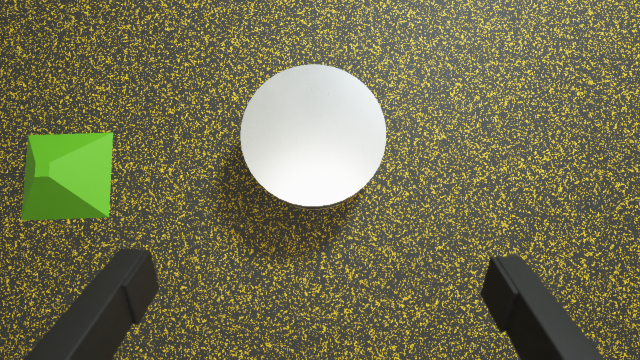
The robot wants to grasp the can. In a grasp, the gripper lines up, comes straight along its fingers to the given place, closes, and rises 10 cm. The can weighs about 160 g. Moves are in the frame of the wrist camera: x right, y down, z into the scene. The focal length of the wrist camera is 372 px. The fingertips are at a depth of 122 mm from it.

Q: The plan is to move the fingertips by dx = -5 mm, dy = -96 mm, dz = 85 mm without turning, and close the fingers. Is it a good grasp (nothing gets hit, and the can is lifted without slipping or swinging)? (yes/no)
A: no
